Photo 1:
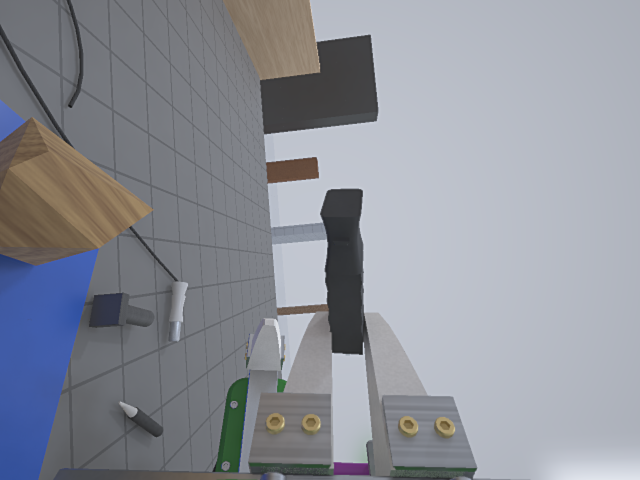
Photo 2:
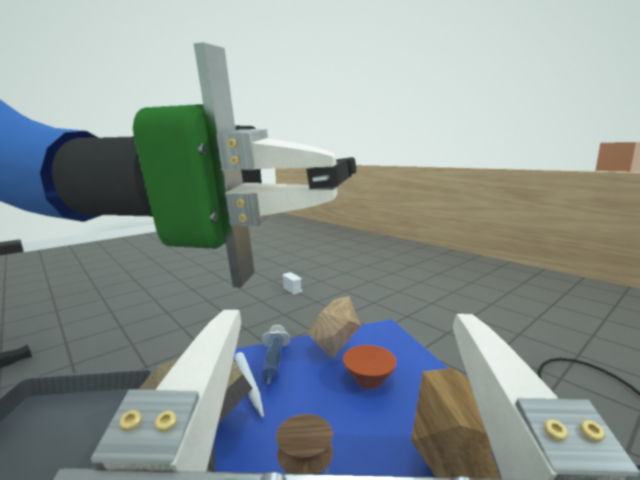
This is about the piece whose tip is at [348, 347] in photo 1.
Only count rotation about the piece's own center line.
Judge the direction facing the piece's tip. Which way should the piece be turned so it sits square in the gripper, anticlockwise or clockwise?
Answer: clockwise
